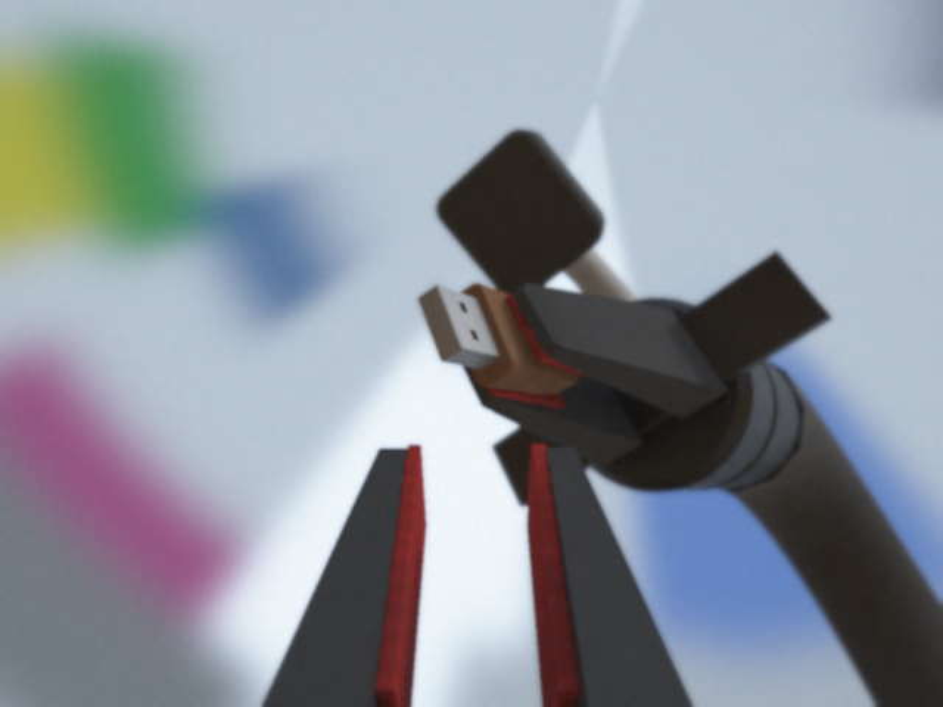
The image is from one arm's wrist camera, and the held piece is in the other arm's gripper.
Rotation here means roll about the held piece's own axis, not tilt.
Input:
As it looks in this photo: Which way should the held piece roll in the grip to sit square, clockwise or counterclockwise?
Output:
counterclockwise
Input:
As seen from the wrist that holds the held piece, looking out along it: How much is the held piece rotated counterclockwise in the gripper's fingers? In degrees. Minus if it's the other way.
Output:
7
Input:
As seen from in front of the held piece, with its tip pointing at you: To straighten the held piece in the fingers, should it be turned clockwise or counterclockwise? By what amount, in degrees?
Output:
counterclockwise, 7°
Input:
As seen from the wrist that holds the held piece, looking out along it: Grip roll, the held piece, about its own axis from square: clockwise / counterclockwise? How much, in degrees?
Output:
counterclockwise, 7°
